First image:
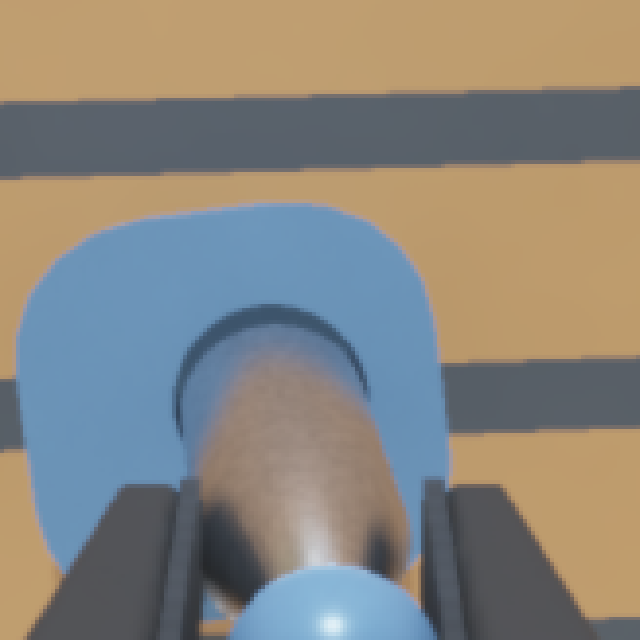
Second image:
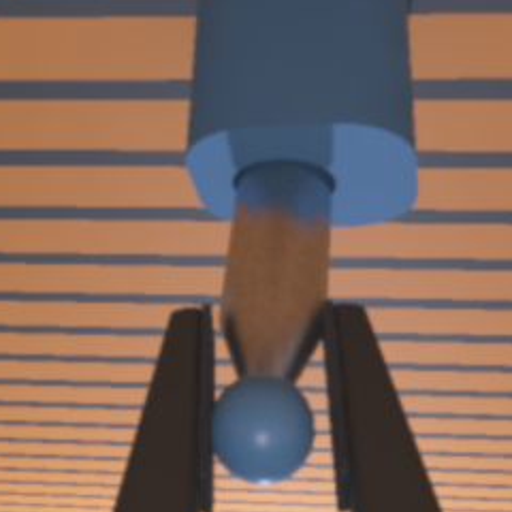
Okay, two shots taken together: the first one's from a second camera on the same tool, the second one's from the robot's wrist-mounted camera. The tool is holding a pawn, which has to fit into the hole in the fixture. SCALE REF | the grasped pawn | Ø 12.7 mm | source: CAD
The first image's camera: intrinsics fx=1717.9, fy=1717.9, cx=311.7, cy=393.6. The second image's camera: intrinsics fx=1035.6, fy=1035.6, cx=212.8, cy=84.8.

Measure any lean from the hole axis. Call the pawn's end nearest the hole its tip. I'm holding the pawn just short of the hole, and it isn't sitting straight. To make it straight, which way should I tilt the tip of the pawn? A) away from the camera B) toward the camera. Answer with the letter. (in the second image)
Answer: B

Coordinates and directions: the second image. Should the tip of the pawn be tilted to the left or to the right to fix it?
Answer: The tip should be tilted to the left.

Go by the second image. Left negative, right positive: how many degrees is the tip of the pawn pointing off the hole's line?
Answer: 3.2°

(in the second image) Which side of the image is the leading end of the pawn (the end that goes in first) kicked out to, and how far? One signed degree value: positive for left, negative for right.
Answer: -3.2°
